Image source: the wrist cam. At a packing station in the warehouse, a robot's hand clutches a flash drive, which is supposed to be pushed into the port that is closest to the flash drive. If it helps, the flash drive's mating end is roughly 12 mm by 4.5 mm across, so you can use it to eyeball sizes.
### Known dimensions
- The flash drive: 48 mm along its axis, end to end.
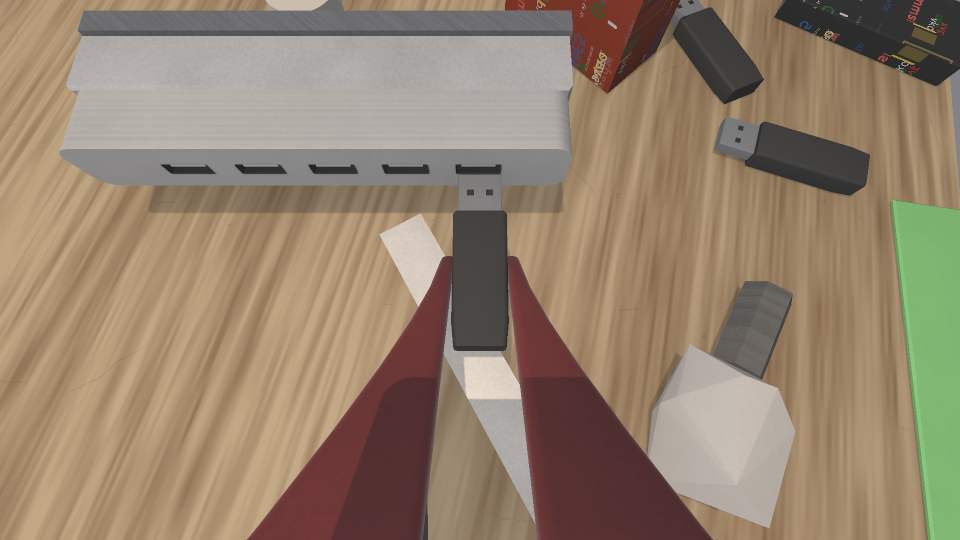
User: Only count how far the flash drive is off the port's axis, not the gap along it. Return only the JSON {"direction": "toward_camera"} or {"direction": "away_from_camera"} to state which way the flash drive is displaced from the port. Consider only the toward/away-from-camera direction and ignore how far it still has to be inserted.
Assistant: {"direction": "away_from_camera"}

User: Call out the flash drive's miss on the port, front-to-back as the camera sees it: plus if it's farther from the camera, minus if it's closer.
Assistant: +2.5 mm

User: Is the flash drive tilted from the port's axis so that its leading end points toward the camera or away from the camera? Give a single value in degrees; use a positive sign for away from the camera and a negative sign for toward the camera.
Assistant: 0
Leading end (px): (480, 178)
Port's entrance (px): (478, 169)
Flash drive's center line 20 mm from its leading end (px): (480, 243)
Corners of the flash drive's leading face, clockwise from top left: (458, 174), (501, 174), (500, 182), (459, 182)
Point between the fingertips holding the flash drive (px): (479, 263)
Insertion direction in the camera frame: [0.00, -0.95, 0.31]
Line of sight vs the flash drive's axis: 61°
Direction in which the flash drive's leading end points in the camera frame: [0.00, -0.95, 0.31]
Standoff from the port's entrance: 1.4 mm
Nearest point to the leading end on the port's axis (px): (478, 173)
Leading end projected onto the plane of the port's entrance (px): (480, 173)
